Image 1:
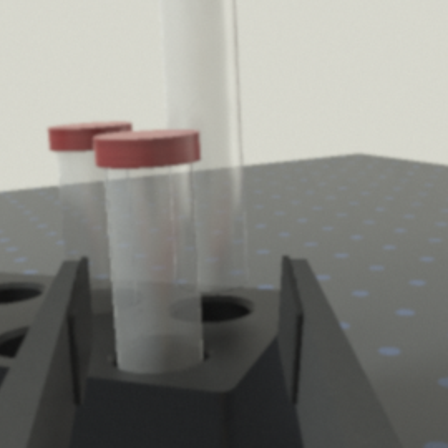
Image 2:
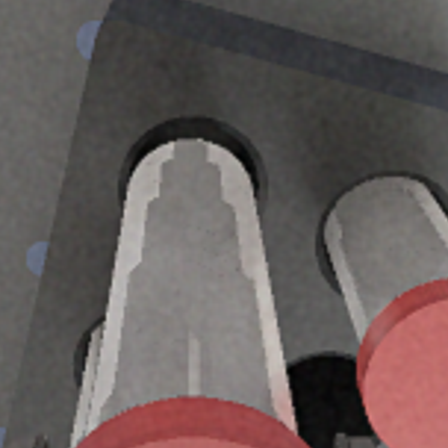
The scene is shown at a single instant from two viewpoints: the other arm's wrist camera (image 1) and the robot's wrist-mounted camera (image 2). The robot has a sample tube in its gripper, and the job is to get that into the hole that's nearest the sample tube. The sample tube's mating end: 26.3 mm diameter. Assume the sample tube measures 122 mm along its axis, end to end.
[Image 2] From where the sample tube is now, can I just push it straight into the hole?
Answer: Yes. It's lined up and straight, so guide it straight in.
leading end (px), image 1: (211, 283)
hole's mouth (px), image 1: (211, 308)
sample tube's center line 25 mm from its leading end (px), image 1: (208, 216)
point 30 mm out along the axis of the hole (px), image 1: (206, 227)
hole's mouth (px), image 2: (193, 190)
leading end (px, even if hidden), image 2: (190, 200)
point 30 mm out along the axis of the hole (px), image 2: (193, 238)
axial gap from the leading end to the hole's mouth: 9 mm
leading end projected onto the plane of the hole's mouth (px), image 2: (190, 187)
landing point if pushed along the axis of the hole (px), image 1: (213, 307)
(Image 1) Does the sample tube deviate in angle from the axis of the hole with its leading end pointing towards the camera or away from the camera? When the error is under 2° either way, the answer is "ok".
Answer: ok
